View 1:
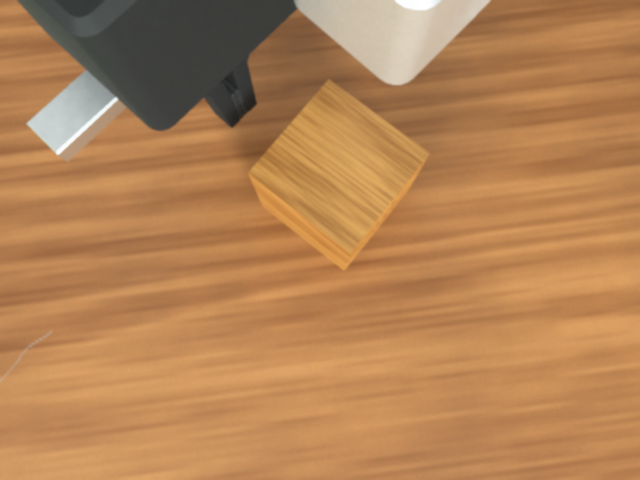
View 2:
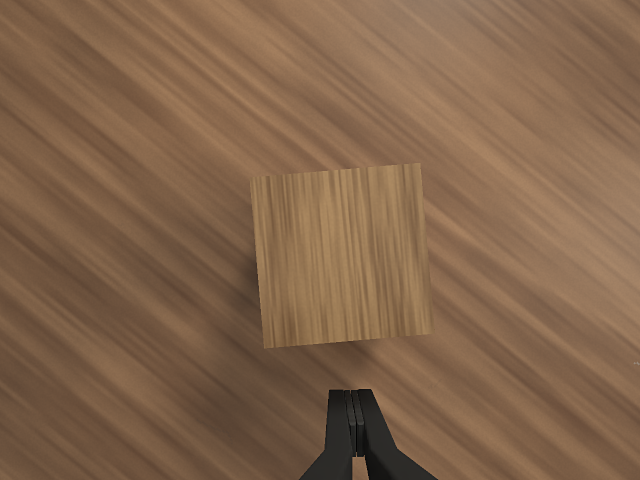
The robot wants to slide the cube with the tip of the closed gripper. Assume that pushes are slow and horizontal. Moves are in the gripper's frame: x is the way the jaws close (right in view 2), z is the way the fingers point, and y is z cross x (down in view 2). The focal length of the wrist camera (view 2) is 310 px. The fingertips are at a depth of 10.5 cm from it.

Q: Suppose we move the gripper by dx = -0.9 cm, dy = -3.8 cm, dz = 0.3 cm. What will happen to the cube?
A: It slides, and turns clockwise by about 5° (seen from above).

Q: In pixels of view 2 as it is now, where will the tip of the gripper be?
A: [323, 292]

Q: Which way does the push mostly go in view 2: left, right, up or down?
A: up
